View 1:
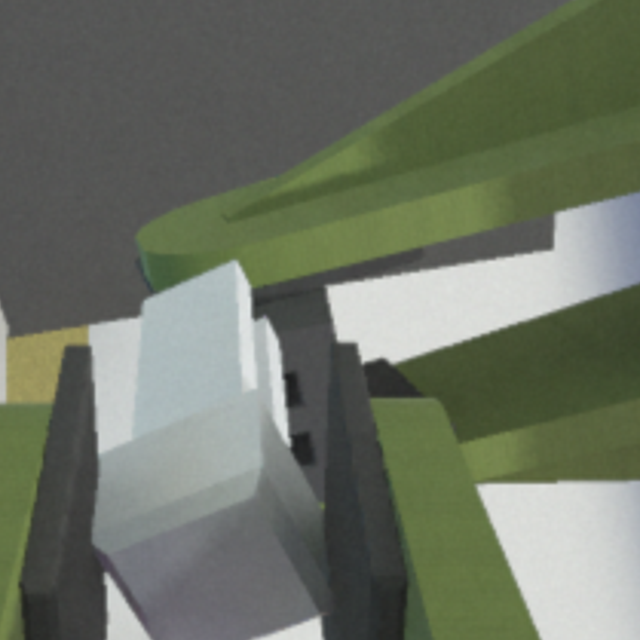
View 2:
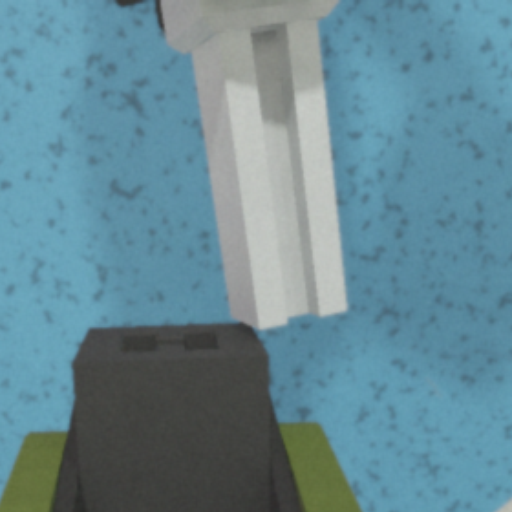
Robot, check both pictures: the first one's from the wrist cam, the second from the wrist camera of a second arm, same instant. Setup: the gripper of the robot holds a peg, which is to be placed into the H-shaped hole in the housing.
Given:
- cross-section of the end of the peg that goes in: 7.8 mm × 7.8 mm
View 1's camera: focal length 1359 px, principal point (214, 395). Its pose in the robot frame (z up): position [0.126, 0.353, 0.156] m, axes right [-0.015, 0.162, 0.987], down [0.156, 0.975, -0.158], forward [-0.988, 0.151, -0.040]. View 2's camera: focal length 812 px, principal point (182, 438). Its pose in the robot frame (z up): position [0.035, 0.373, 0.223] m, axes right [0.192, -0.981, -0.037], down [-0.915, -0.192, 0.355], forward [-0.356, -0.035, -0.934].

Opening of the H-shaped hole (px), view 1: (255, 429)
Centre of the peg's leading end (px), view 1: (211, 321)
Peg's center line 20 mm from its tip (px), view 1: (213, 461)
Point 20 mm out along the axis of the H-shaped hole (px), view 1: (255, 548)
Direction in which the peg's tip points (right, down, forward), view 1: [-0.01, -0.49, 0.87]
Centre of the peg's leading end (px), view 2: (286, 314)
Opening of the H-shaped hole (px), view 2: (169, 340)
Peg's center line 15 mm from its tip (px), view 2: (263, 133)
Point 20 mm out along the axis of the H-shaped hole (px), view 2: (160, 90)
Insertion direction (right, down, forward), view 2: [0.03, 0.95, 0.31]
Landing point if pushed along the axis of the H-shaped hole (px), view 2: (286, 333)
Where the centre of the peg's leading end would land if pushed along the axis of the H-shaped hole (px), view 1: (212, 314)
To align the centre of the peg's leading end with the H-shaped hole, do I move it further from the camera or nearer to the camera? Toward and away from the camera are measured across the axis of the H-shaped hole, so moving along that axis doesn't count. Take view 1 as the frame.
Further
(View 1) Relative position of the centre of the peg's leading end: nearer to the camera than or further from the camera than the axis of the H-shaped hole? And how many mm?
Nearer, 9.7 mm
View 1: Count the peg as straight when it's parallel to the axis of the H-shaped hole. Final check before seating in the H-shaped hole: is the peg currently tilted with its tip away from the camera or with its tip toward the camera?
It is tilted with its tip 7° toward the camera.
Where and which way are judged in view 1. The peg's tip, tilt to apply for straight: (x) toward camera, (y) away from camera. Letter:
y
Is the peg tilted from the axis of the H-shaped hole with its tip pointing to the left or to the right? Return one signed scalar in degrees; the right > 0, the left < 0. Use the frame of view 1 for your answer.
-2
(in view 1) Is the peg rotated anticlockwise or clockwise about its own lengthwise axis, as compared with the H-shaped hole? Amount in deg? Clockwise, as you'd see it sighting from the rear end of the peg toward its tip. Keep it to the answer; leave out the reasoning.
Anticlockwise, 13°
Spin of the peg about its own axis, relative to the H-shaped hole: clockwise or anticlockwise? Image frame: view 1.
Anticlockwise
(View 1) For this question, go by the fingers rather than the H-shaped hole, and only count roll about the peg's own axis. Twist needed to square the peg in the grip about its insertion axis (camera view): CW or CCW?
CW
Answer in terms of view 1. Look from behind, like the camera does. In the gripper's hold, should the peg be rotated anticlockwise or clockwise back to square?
It should be rotated clockwise by 25 degrees.
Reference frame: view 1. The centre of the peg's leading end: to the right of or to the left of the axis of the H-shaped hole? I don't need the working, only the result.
Left
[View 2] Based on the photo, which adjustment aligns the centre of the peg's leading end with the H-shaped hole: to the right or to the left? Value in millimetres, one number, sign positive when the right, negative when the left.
-10.2
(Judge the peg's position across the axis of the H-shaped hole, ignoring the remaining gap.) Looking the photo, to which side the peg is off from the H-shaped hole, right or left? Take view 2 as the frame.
Right
